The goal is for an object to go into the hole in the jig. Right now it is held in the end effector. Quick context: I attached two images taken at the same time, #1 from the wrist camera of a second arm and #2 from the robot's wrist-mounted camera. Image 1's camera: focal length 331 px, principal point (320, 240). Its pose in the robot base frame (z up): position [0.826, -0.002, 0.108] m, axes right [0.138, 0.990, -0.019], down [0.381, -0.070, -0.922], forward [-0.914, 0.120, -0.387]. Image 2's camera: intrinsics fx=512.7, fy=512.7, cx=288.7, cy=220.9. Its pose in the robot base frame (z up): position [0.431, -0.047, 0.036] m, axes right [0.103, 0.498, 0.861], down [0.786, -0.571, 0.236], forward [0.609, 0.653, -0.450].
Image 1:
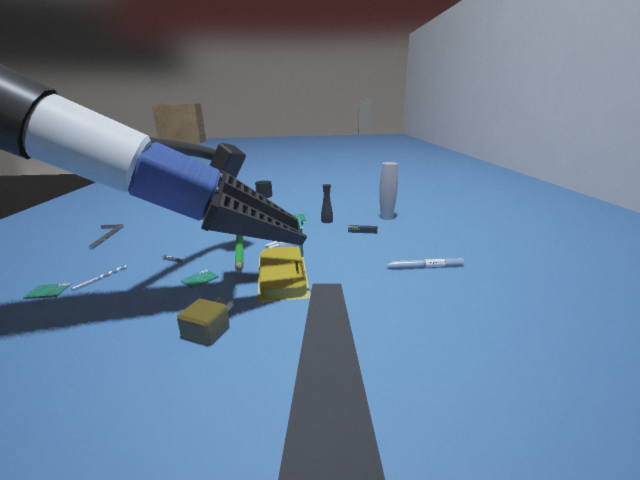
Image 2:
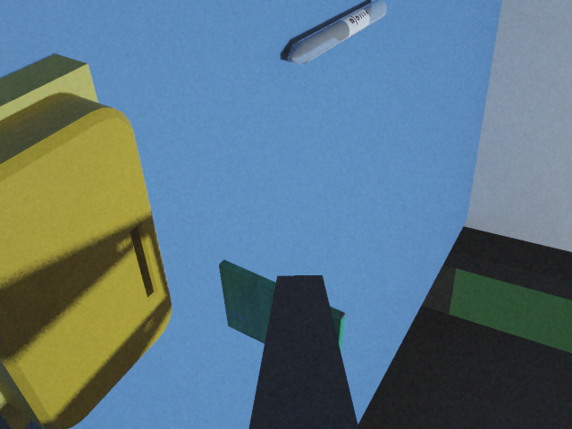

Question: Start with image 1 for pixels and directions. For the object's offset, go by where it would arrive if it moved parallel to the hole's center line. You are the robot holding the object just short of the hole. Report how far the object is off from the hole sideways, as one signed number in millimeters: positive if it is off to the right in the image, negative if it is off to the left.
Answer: +4.6 mm
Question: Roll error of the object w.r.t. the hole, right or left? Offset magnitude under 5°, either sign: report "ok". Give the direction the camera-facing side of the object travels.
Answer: ok
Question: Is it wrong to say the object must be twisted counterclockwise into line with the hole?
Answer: Yes
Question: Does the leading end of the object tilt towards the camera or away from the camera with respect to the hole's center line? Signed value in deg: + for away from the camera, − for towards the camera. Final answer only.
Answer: 0.0
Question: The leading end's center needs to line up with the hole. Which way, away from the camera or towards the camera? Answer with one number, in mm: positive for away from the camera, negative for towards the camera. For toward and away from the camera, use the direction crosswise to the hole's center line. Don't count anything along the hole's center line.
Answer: 3.0
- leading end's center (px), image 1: (300, 250)
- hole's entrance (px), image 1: (297, 267)
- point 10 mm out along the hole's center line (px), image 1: (296, 259)
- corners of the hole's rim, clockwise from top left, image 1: (294, 261), (297, 260), (299, 274), (296, 274)
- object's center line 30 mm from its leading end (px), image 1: (300, 224)
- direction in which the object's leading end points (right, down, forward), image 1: [0.00, 0.87, 0.50]
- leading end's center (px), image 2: (225, 294)
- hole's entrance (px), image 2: (144, 264)
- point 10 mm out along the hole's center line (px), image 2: (175, 279)
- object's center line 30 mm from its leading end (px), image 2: (332, 344)
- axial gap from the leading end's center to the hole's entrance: 21.9 mm
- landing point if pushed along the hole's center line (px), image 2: (158, 262)
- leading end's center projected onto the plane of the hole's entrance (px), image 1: (301, 268)
